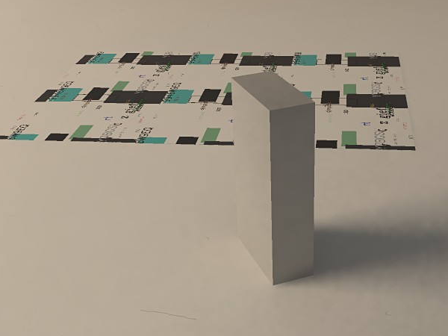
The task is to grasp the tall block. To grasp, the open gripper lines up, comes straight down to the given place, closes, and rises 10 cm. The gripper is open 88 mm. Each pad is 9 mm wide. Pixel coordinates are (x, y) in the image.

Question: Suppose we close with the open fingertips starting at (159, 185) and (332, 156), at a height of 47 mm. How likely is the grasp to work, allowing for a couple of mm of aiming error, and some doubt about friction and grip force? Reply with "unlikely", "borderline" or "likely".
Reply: likely
